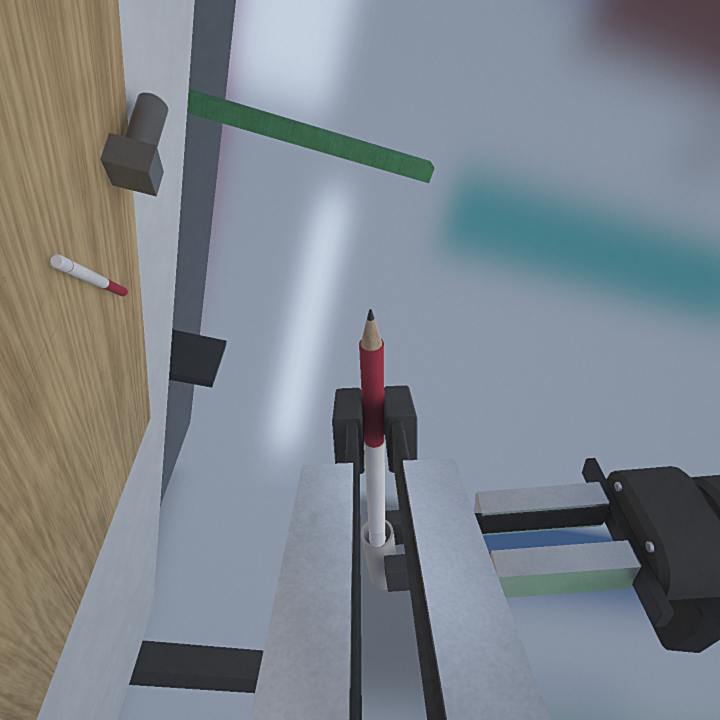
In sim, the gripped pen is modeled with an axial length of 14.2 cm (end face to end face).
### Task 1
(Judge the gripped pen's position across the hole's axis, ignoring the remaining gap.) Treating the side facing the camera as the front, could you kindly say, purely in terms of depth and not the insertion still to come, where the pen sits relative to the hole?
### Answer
In front of it

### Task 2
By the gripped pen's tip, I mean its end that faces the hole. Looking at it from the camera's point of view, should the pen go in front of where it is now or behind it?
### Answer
behind

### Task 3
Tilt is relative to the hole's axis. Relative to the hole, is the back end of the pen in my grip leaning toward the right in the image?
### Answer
Yes

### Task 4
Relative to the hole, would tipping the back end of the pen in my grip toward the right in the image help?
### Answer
No

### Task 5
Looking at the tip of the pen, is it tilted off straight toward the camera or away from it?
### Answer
Away

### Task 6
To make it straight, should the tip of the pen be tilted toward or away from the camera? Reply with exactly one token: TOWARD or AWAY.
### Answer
TOWARD

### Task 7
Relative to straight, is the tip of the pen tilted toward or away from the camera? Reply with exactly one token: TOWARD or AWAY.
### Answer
AWAY
